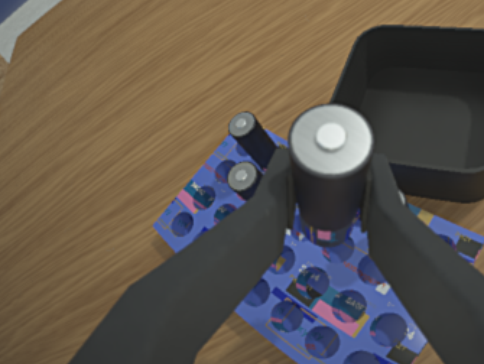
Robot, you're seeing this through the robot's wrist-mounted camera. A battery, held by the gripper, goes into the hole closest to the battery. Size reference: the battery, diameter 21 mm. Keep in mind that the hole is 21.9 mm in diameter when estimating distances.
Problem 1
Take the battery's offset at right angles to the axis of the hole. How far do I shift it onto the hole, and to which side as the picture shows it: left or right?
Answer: 2.4 mm to the right

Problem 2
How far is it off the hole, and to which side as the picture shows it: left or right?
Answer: 2.4 mm to the left

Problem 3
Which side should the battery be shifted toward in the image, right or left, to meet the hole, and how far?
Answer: Right, 2.4 mm

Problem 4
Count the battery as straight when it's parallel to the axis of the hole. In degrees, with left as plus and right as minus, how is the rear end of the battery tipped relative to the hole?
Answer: -17°

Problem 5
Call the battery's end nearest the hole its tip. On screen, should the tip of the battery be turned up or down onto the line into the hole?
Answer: down

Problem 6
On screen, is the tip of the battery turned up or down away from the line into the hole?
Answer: up
